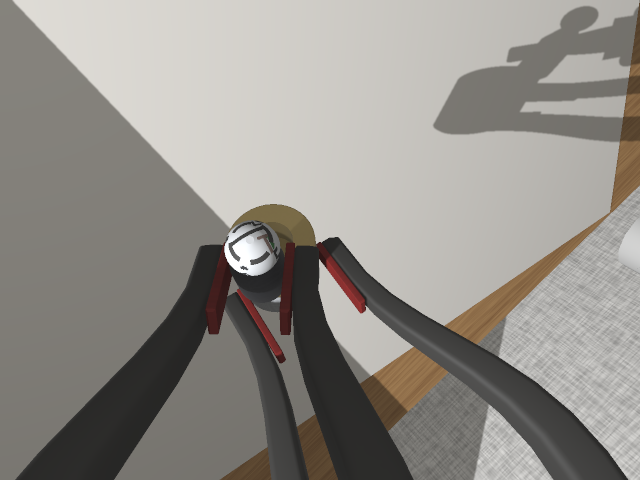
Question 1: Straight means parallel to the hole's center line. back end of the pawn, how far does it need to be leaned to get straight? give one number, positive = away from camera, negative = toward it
+12°
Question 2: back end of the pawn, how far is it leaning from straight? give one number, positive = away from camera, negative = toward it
-12°
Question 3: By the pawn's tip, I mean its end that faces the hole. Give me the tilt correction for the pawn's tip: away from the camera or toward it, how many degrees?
Toward the camera, 12°
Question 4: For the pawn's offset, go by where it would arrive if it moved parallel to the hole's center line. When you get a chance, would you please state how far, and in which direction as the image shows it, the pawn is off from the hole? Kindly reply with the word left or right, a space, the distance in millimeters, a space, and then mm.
left 5.3 mm
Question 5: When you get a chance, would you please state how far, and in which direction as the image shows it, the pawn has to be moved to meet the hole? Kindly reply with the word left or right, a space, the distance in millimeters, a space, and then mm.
right 5.3 mm
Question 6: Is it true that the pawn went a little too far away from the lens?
No
